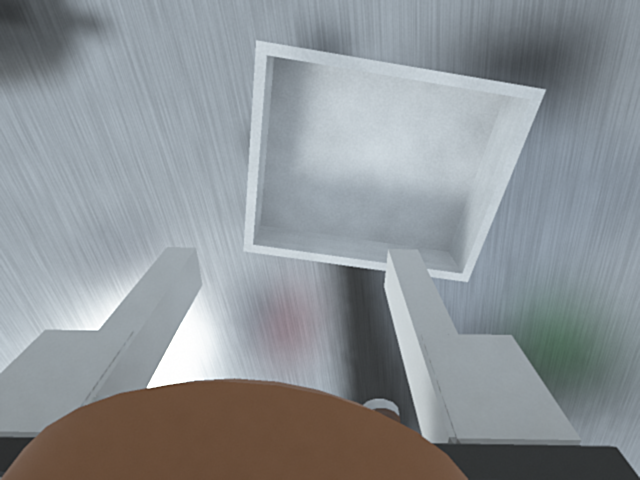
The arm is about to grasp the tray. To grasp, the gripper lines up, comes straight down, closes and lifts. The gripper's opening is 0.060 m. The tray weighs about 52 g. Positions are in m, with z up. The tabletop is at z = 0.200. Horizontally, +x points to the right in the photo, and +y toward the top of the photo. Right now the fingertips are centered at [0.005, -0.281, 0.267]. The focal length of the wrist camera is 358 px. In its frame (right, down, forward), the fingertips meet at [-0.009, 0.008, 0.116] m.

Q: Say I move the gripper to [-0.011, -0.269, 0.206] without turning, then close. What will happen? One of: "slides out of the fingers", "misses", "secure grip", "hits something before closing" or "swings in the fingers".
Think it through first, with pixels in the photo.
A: Open fingertips: [202, 172] and [333, 173]
Their height above the table: 0.006 m
Way in: clear.
The fingers overlap it by 0.018 m from their tips.
Width at the pads: 0.005 m
Once gripped, the pads press on it head-on.
Weight: about 52 g
Center of mass: [373, 168], 0.052 m horizontally from the middle of where it's gripped
The pads can hold that.
Answer: secure grip

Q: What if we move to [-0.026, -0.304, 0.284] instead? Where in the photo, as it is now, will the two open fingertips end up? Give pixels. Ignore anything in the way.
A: [93, 356] and [285, 358]

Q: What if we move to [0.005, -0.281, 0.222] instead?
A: [232, 211] and [370, 212]

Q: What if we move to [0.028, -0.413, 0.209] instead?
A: [295, 396] and [390, 398]

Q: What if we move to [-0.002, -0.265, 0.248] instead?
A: [190, 197] and [361, 198]

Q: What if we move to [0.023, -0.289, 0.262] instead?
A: [257, 276] and [431, 278]

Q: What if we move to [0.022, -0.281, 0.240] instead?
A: [263, 229] and [417, 230]
